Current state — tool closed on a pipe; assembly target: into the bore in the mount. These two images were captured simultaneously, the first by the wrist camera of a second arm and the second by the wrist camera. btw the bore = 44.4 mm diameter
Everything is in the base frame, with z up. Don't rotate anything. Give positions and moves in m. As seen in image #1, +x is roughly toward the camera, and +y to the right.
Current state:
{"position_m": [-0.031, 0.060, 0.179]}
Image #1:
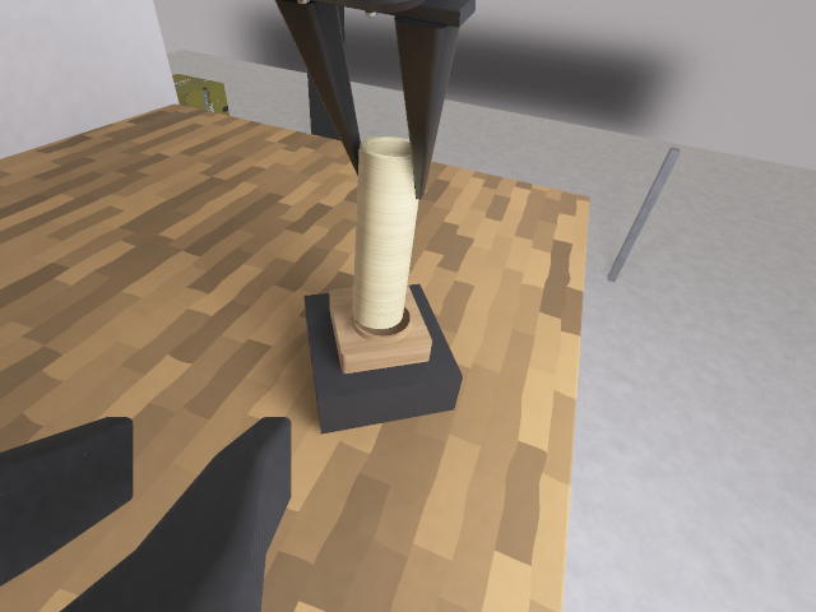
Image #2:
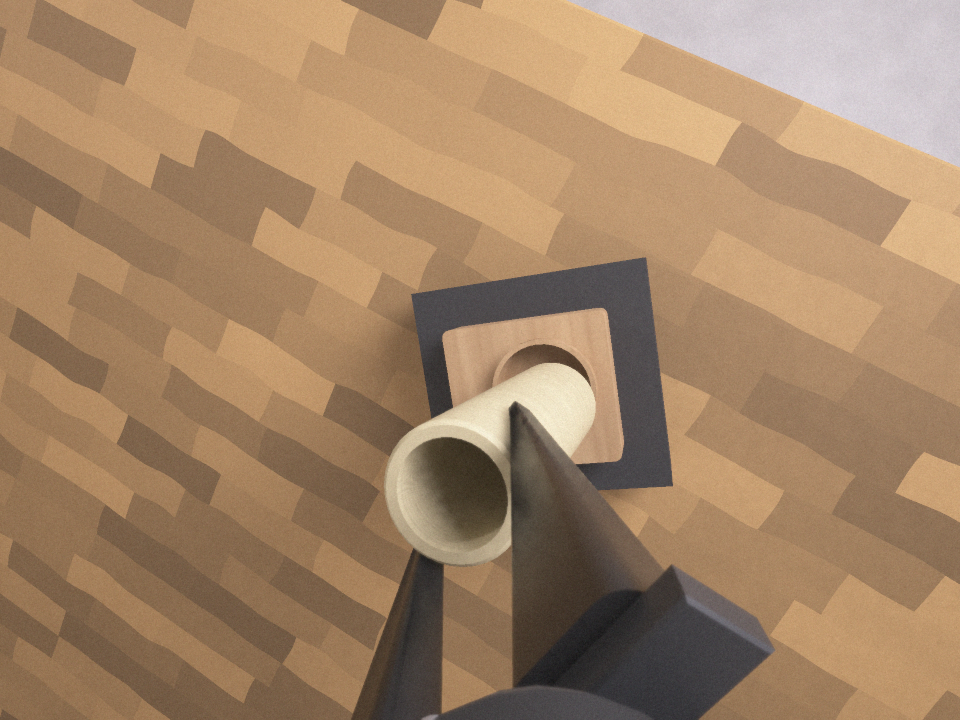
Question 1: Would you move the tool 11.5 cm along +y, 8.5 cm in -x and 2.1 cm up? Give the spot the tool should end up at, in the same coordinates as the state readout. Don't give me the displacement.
[-0.116, 0.175, 0.200]
